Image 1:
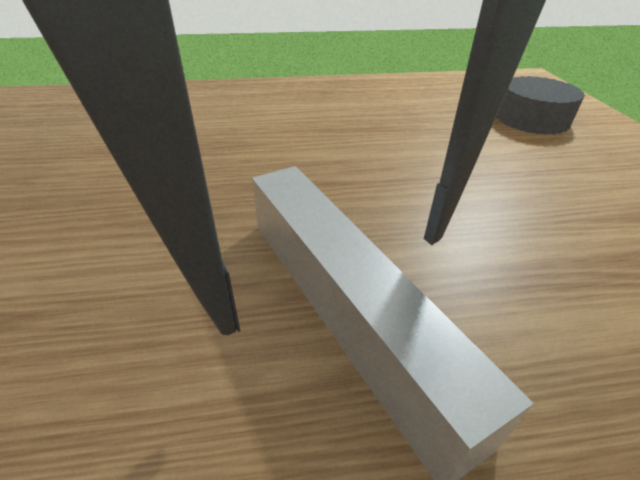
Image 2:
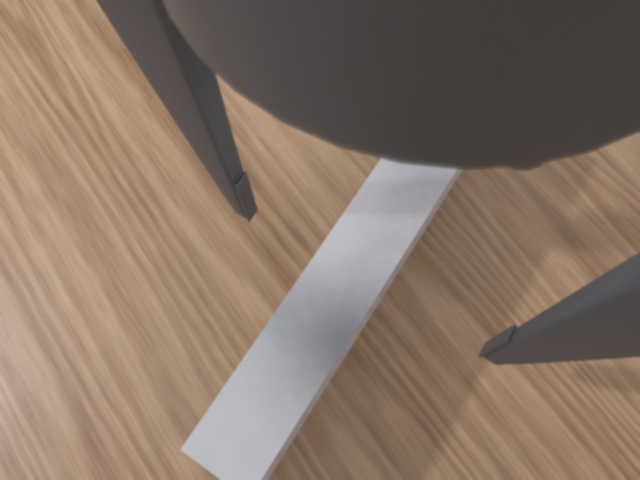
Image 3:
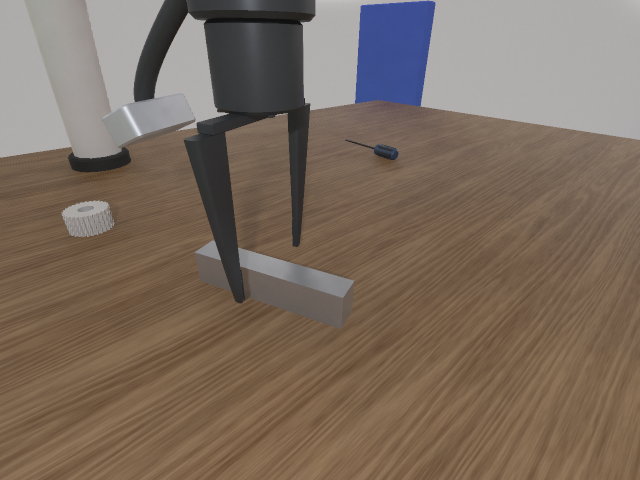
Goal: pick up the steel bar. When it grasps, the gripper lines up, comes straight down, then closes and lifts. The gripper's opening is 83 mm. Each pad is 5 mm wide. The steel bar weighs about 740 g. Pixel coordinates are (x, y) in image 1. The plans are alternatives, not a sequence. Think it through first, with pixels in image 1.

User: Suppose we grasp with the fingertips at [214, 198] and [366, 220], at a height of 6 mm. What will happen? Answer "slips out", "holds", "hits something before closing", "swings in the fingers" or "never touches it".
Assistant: Way in: clear.
The fingers overlap it by 24 mm from their tips.
They meet a corner or a slope.
That's too steep for friction to hold.
Answer: slips out

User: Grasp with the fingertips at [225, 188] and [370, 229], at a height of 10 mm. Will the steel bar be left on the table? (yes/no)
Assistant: Way in: clear.
The fingers overlap it by 20 mm from their tips.
They meet a corner or a slope.
That's too steep for friction to hold.
Answer: yes

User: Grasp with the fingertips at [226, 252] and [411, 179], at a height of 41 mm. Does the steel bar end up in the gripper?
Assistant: Way in: clear.
Between the pads: nothing. They close 10 mm short of it.
Answer: No.

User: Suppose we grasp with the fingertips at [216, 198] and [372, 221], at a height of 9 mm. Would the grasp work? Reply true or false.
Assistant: Way in: clear.
The fingers overlap it by 21 mm from their tips.
They meet a corner or a slope.
That's too steep for friction to hold.
Answer: false

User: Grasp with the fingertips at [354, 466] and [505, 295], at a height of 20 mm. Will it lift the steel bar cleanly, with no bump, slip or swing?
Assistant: Way in: clear.
The fingers overlap it by 10 mm from their tips.
Width at the pads: 23 mm
Once gripped, the pads press on it about 10° from head-on.
Weight: about 740 g
Center of mass: [349, 286], 47 mm horizontally from the middle of where it's gripped
That's more twist than the pads can resist.
Answer: No
